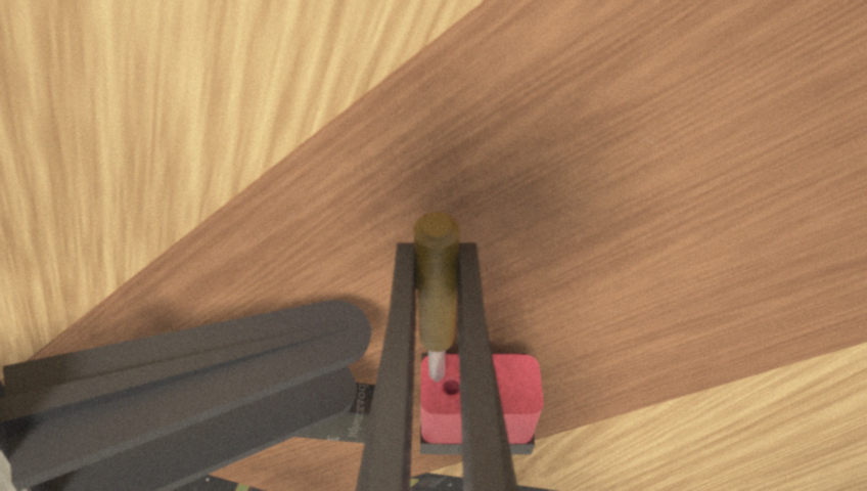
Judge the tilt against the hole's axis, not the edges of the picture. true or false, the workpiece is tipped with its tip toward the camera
false

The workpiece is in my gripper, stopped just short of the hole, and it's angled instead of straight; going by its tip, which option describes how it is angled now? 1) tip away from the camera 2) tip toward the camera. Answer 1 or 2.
1

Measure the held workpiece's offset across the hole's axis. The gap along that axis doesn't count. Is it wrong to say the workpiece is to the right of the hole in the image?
Yes

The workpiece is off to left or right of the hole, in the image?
Left

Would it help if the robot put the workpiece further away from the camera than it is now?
No
